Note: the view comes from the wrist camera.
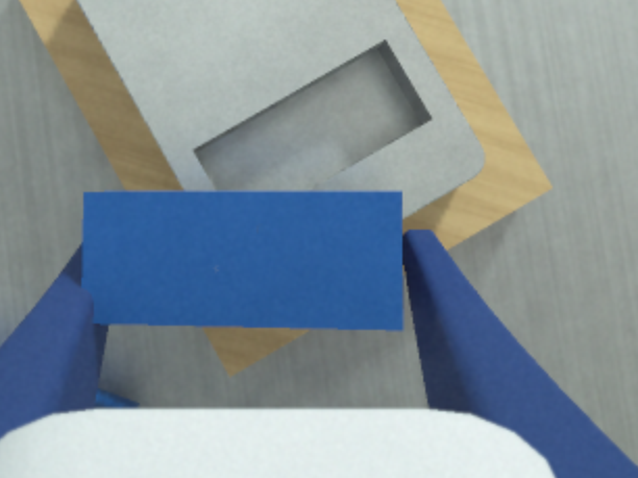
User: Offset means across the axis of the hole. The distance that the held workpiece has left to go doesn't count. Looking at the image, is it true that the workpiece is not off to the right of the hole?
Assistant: Yes
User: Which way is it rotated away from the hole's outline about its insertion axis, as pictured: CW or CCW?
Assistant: CW
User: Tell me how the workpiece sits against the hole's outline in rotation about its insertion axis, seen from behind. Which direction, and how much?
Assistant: Clockwise, 30 degrees
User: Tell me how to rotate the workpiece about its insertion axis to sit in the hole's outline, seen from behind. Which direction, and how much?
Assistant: Counterclockwise, 30 degrees
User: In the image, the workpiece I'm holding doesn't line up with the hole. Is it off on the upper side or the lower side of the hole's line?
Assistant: lower
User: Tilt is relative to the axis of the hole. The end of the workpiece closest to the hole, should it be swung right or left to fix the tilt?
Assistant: It should be swung left.
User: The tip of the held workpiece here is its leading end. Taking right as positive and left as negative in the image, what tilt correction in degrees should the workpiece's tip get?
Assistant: -8°
